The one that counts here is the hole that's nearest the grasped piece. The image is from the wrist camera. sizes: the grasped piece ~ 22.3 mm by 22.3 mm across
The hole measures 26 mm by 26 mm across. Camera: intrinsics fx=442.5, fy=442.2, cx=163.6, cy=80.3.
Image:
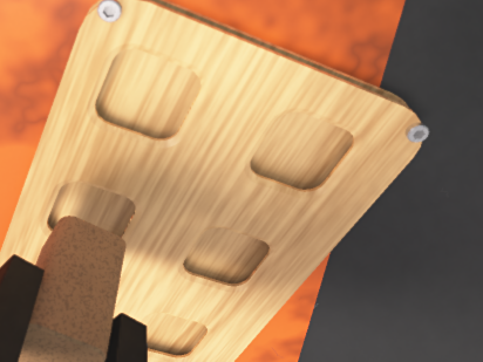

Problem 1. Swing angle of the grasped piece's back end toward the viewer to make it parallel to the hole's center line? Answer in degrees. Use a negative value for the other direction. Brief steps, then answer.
If it were straight, the grasped piece would be seen about 50° from end-on
It's seen about 50° from end-on
Its back end leans 50 - 50 = 0°
So: 0
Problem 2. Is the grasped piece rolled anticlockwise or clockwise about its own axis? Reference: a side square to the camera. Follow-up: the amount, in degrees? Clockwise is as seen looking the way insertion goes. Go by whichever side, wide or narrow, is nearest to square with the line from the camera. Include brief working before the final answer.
Across its tip, its midline runs from (52, 233) to (113, 260)
Square to the camera, that would run from (50, 238) to (115, 255)
So it's rolled about 13° clockwise
So: clockwise, 13°
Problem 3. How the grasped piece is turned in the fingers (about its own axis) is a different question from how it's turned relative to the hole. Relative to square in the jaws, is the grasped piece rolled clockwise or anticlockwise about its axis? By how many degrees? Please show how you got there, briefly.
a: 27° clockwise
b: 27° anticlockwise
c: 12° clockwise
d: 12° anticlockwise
Across its tip, its midline runs from (52, 233) to (113, 260)
Square in the fingers, that would run from (55, 229) to (109, 263)
So it's rolled about 12° anticlockwise
So: d
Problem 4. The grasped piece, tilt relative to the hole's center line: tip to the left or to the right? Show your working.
Tip at (83, 247)
30 mm back along its center line: (56, 341)
If it were straight, that would be at (63, 342)
The difference has a component of 6.9 px to the left
At about 3.98 px/mm, that's 6.9 / 3.98 = 1.7 mm
Its back end leans asin(1.7 / 30) = 3° that way, so its tip points to the right
So: right
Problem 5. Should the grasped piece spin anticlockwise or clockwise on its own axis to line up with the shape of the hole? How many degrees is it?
anticlockwise, 6°
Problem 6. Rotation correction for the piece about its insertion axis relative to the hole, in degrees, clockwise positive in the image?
-6
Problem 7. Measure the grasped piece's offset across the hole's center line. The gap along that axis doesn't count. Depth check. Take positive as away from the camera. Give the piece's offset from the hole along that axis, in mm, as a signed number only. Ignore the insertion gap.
+1.3
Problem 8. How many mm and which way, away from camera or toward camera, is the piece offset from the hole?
1.3 mm away from the camera.
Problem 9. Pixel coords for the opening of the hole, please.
(90, 218)
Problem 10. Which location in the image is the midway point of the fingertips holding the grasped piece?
(68, 306)
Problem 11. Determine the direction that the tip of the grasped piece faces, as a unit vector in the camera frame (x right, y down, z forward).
[0.07, -0.47, 0.88]
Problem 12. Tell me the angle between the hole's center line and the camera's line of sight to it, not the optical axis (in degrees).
47°
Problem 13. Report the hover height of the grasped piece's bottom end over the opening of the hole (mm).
10.6 mm
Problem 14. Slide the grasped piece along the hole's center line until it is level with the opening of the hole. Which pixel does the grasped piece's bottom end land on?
(88, 221)
